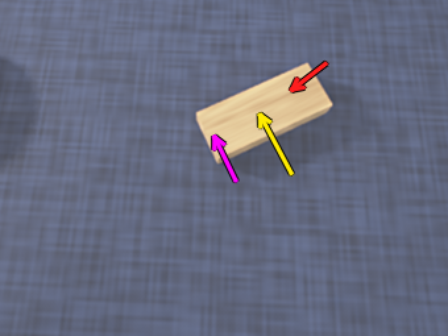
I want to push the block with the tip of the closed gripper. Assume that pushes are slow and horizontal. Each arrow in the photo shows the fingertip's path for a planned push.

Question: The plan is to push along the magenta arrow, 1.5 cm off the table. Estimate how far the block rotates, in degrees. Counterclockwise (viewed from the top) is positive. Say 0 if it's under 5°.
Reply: -21
